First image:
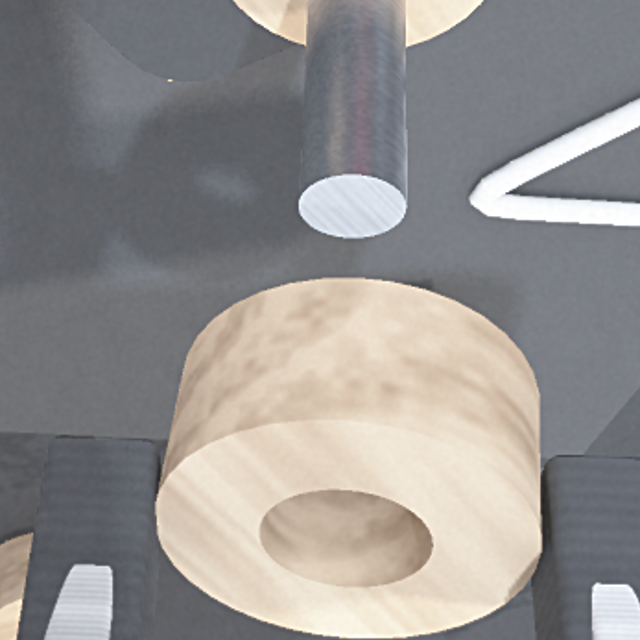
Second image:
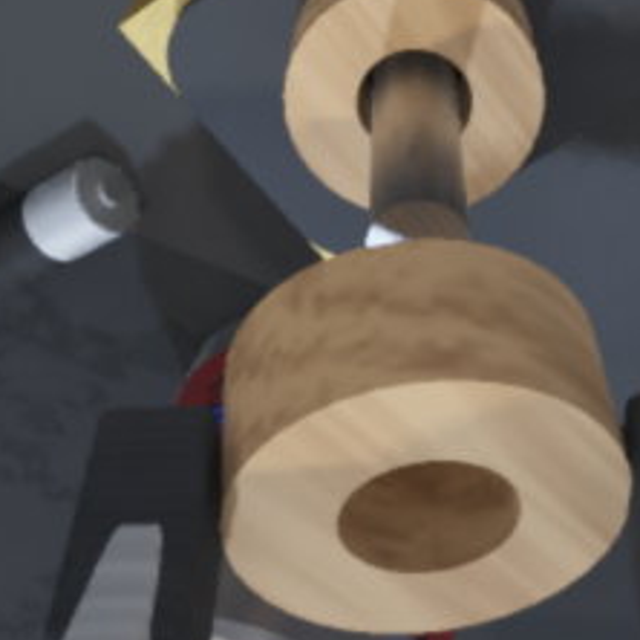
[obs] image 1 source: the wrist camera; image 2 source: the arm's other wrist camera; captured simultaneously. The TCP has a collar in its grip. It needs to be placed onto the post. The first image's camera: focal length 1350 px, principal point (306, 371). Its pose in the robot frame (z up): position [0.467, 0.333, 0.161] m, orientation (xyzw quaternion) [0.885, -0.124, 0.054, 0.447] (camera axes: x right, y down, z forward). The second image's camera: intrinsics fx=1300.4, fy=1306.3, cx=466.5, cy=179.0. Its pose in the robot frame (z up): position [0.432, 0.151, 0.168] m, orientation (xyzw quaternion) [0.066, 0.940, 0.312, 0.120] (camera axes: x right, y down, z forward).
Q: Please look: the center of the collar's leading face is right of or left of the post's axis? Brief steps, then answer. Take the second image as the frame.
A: Leading end at (412, 374), post at (419, 246)
Gap along the axis ≈ 21.8 mm
Pushed straight on, it lands at (409, 246)
Its miss has a component of 9.4 px left
Scale that way ≈ 9.62 px/mm
Offset = 9.4 / 9.62 = 1.0 mm
Answer: Left

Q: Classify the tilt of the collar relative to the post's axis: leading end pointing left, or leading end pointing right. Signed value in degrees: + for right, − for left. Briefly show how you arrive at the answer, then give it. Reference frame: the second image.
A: Leading end at (412, 374)
10 mm back along its center line: (423, 464)
If it were straight, that would be at (414, 447)
The difference has a component of 8.7 px right
At about 12.06 px/mm, that's 8.7 / 12.06 = 0.7 mm
Its back end leans asin(0.7 / 10) = 4° that way, so its leading end points left
Answer: -4

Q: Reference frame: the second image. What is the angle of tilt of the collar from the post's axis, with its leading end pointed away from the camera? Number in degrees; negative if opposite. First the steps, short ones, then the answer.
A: If it were straight, the collar would be seen about 37° from end-on
It's seen about 49° from end-on
Its back end leans 49 - 37 = 12° away from the camera, so its leading end points towards the camera
Answer: -12

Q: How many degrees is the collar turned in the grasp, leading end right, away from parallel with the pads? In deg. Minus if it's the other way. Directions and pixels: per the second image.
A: -4
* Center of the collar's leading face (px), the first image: (358, 400)
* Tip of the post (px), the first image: (352, 207)
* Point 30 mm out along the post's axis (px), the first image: (346, 482)
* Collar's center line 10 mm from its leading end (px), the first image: (350, 489)
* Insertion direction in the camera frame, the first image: [0.03, -0.88, 0.48]
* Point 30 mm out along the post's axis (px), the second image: (425, 432)
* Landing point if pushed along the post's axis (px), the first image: (362, 207)
